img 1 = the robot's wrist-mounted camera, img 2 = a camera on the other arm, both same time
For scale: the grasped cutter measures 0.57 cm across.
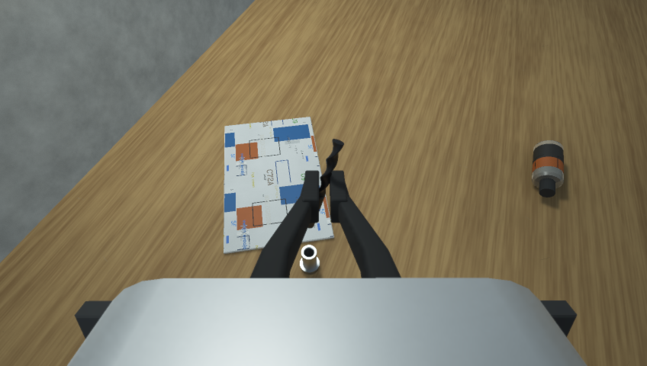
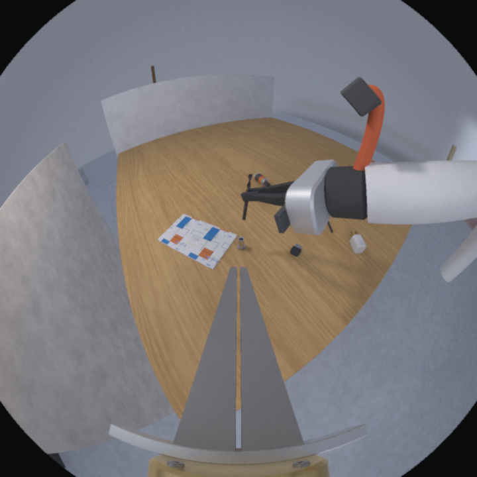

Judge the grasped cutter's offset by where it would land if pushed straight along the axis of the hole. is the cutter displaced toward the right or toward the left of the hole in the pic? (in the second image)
toward the right
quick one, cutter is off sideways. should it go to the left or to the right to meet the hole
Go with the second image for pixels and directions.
to the left
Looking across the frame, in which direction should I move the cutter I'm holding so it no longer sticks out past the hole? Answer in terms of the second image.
To the left.
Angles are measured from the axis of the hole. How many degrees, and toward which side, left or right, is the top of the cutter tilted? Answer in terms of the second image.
7 degrees, right
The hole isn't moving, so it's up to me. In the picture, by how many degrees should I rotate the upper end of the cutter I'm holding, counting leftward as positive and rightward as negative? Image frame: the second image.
7°
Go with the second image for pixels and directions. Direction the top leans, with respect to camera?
Away from the camera.
